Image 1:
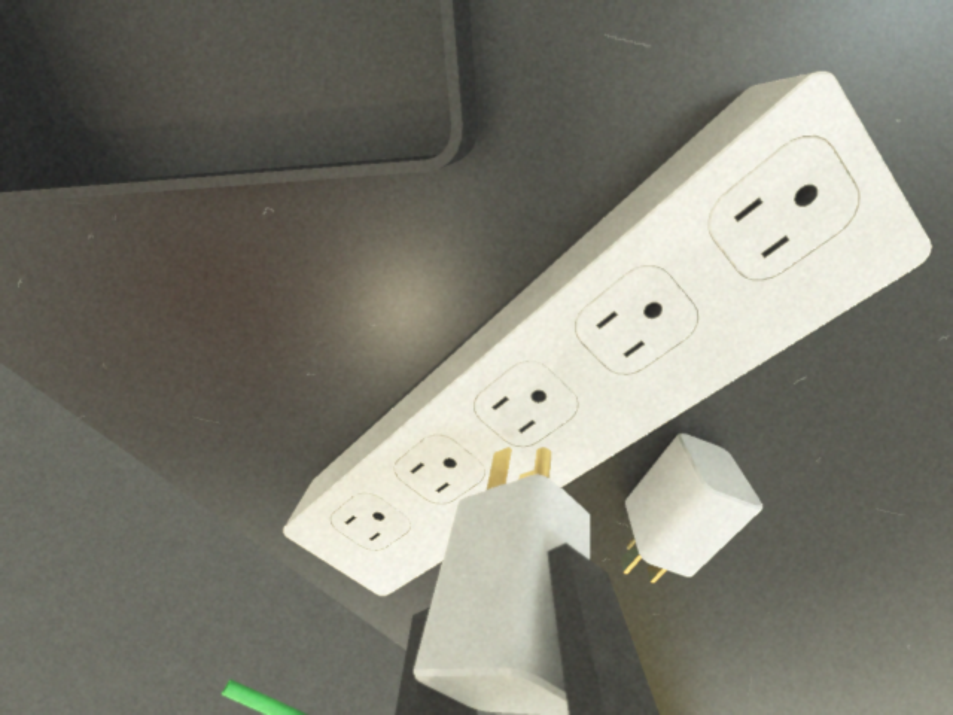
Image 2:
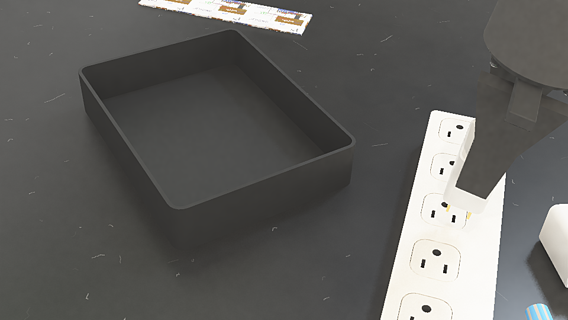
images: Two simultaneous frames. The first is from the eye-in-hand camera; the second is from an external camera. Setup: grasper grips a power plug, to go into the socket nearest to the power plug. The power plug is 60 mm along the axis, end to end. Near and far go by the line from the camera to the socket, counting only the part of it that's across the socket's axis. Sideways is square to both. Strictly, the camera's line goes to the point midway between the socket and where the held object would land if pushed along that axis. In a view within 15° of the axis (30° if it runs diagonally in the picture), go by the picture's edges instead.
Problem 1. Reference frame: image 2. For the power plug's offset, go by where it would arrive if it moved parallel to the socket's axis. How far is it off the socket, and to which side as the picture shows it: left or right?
8.3 mm to the right
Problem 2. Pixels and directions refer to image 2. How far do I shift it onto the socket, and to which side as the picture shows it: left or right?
8.3 mm to the left
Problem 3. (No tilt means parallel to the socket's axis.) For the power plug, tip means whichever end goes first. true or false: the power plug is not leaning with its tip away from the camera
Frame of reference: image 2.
false
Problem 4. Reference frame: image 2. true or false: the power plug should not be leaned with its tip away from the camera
true
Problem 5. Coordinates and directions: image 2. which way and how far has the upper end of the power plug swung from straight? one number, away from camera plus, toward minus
-13°
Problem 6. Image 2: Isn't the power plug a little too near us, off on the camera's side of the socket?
Yes
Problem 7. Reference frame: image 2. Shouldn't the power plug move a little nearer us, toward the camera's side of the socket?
No
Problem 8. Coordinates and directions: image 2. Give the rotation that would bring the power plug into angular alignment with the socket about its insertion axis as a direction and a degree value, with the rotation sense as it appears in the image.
anticlockwise 5 deg
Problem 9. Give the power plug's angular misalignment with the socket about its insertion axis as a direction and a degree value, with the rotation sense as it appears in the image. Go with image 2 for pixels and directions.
clockwise 5 deg
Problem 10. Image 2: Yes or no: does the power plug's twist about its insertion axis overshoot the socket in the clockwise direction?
Yes
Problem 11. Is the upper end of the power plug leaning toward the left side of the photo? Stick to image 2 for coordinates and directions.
No
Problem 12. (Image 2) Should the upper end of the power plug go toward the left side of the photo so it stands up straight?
Yes
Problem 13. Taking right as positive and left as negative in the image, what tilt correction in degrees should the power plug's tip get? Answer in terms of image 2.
5°
